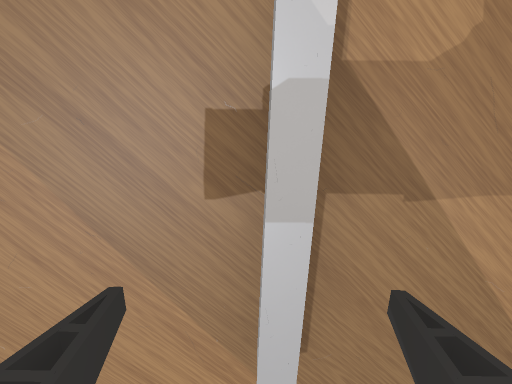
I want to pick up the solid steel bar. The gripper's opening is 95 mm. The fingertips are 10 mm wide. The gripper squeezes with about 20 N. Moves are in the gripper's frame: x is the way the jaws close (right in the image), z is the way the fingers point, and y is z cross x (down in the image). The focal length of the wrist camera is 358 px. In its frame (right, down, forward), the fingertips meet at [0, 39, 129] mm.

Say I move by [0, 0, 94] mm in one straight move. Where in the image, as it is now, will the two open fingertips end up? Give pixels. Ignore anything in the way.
[178, 196] and [336, 198]

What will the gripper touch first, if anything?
The table
